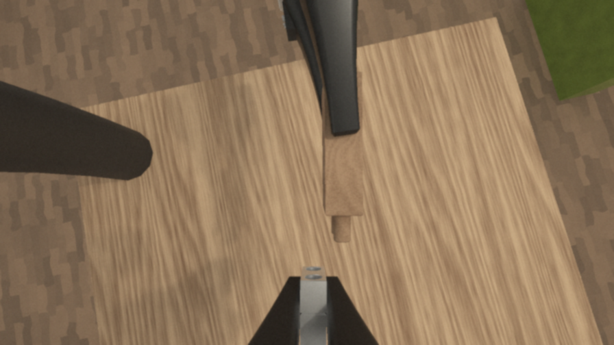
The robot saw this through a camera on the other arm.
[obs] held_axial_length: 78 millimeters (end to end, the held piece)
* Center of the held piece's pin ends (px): (340, 237)
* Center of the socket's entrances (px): (313, 272)
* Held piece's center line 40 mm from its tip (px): (339, 159)
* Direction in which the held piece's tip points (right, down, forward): [0.01, 1.00, 0.01]
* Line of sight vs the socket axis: 76°
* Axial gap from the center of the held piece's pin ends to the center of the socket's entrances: 18.7 mm
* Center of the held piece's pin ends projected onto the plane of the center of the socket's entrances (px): (340, 274)
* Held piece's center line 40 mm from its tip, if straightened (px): (339, 160)
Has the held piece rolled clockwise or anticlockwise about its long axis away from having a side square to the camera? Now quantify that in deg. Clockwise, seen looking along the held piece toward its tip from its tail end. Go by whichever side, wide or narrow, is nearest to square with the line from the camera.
Anticlockwise, 5°
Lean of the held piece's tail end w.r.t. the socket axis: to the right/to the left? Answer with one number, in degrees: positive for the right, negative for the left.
0
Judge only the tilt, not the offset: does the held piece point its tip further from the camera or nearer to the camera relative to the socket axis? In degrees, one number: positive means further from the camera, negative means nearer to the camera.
5
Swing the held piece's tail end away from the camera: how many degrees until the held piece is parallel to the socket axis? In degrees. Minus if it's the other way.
5
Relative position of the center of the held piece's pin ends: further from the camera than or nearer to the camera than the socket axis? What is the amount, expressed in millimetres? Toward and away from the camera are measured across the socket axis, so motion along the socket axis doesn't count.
Nearer, 3.1 mm
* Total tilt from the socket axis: 5°
